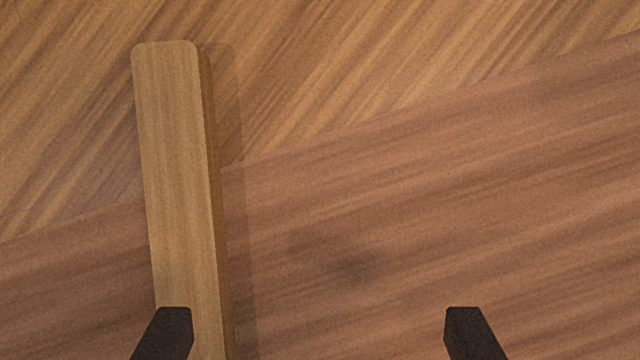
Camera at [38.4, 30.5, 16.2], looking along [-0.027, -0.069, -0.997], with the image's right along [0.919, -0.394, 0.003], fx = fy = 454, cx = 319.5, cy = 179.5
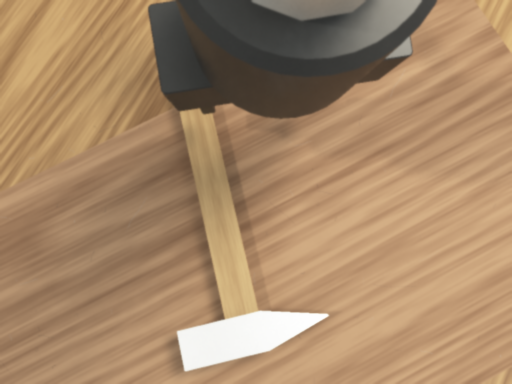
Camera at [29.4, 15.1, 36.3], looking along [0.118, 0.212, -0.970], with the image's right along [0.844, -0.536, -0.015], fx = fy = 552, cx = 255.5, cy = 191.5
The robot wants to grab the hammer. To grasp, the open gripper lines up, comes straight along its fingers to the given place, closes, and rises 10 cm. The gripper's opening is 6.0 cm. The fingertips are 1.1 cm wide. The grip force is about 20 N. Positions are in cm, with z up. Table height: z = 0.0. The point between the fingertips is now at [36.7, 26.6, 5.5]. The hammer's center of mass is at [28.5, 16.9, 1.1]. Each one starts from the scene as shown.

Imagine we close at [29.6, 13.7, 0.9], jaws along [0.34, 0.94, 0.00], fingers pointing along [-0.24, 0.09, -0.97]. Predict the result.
It's held firmly, and lifts cleanly.

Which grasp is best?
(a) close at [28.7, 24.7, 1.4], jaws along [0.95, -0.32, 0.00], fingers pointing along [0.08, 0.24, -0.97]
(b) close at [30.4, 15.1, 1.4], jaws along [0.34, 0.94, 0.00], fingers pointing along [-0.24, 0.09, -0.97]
(b)

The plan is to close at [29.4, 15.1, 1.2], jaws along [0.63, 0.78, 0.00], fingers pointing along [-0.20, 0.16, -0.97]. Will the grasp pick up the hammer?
Yes.
